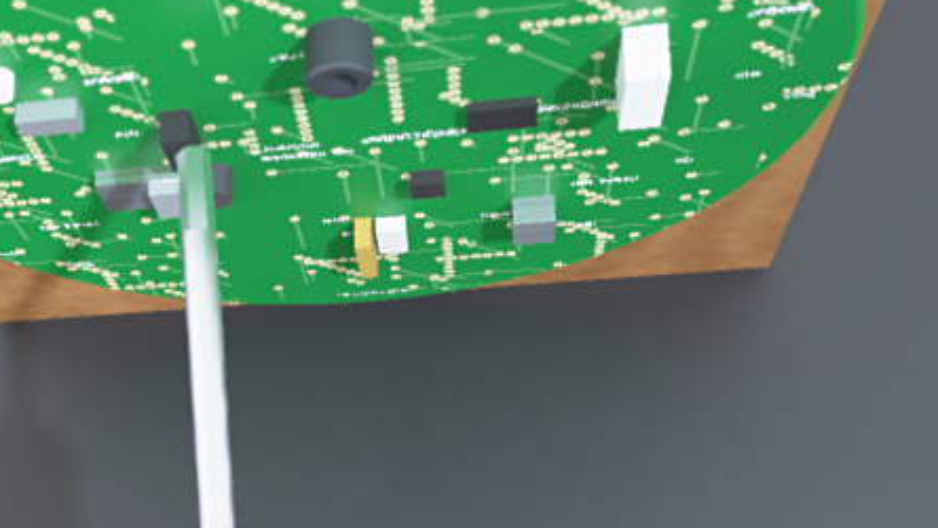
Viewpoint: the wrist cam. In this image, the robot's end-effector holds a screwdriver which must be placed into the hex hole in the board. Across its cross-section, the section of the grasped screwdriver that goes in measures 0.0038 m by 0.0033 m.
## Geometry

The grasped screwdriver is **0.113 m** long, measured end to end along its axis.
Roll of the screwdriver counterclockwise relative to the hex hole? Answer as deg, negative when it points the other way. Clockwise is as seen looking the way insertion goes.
-9.6

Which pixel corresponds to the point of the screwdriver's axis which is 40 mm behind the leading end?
[216, 498]

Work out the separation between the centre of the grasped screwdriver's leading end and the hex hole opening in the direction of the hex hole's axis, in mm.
3.5 mm

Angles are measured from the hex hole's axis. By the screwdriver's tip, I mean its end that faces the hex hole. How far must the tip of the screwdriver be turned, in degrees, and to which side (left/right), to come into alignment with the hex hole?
3.6 degrees, right

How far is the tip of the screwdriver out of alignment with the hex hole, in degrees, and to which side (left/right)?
3.6 degrees, left

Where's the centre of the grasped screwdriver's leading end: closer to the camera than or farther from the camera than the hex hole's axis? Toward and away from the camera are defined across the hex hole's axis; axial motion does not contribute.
farther

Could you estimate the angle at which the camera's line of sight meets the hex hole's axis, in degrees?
61.1 degrees

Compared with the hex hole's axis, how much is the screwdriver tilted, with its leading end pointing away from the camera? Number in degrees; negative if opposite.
0.2

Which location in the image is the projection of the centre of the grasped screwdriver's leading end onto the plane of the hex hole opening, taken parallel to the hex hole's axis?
[193, 123]

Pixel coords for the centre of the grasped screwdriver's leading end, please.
[193, 151]

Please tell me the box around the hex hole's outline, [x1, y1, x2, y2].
[320, 73, 359, 93]
